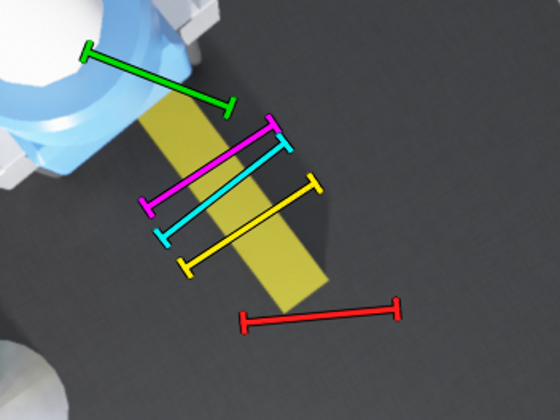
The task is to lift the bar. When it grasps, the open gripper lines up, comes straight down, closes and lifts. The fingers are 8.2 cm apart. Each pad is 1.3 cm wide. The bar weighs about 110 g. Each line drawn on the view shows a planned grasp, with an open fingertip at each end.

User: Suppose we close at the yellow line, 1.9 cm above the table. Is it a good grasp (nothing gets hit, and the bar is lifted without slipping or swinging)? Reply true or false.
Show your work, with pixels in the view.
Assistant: Open fingertips: (185, 268) and (314, 183)
Way in: clear.
The fingers overlap it by 0.7 cm from their tips.
Width at the pads: 2.8 cm
Once gripped, the pads press on it head-on.
Weight: about 110 g
Center of mass: (219, 182), 2.9 cm horizontally from the middle of where it's gripped
The pads can hold that.
Answer: true
